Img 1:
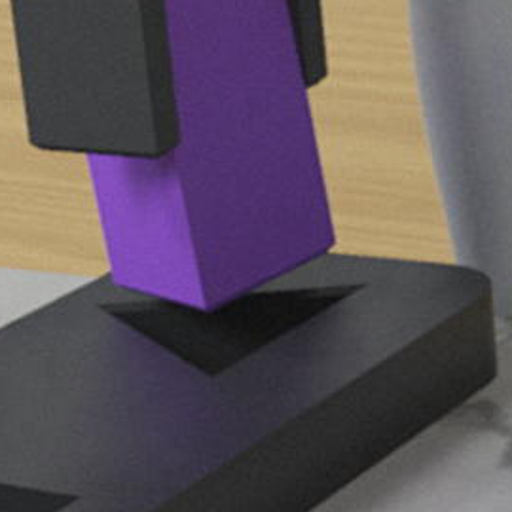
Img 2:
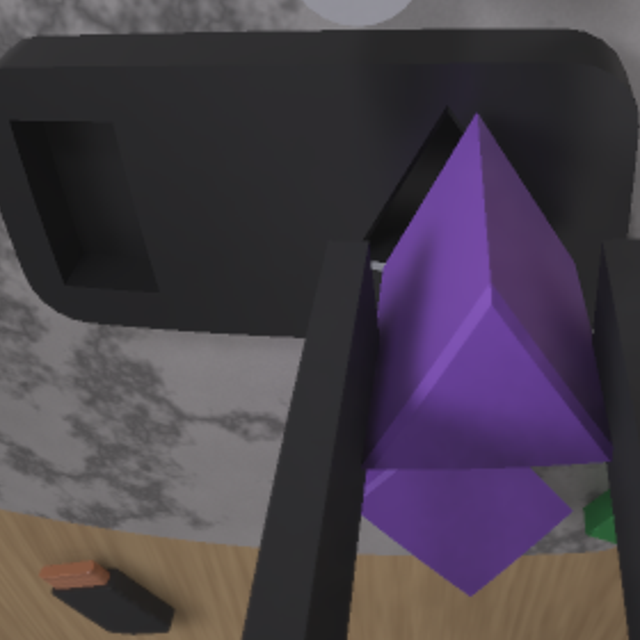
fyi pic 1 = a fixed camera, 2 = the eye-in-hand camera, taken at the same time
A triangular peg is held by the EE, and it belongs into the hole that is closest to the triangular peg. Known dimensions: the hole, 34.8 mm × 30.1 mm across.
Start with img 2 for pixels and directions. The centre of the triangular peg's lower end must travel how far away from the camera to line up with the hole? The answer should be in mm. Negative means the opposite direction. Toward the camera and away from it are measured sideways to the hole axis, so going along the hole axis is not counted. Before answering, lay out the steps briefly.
Img 2: tip at (478, 214), hole at (451, 220)
Img 1: tip at (220, 284), hole at (225, 320)
Let g be the gap along the axis, d the offset away from img 2's camera, and s the offset to the right in img 2
s ≈ 4.3 mm
In img 2 it looks -1.1 mm out along the axis: 0.61 g + 0.8 d - 0.02 s = -1.1
In img 1 it looks 4.8 mm out along the axis: 0.95 g - 0.2 d + 0.25 s = 4.8
Solving: g = 3.1 mm, d = -3.7 mm
Final answer: 3.7
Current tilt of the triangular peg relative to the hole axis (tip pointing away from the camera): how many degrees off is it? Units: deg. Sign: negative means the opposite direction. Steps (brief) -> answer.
Tip at (478, 214)
30 mm back along its center line: (485, 327)
If it were straight, that would be at (477, 350)
The difference has a component of 21.6 px closer to the camera
At about 5.32 px/mm, that's 21.6 / 5.32 = 4.1 mm
Its tail end leans asin(4.1 / 30) = 8° that way, so its tip points farther from the camera
Final answer: 8
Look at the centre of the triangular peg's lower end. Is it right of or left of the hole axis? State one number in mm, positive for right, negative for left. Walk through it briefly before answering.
Tip at (478, 214), hole at (451, 220)
Gap along the axis ≈ 3.2 mm
Pushed straight in, it lands at (478, 203)
Its miss has a component of 26.4 px right
Scale that way ≈ 6.08 px/mm
Offset = 26.4 / 6.08 = 4.3 mm
Final answer: 4.3
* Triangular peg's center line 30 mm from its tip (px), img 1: (175, 66)
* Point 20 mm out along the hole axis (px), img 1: (209, 175)
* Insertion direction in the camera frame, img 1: [0.09, 0.95, 0.31]
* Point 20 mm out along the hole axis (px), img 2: (447, 302)
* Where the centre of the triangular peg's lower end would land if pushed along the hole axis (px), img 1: (222, 307)
